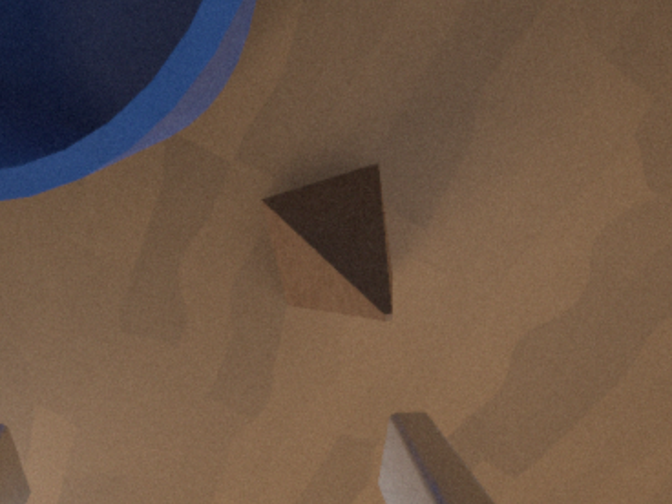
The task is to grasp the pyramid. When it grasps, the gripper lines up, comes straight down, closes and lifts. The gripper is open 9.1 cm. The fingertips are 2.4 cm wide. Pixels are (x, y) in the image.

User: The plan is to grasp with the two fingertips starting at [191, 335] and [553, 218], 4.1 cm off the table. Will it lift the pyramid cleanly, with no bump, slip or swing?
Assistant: Yes
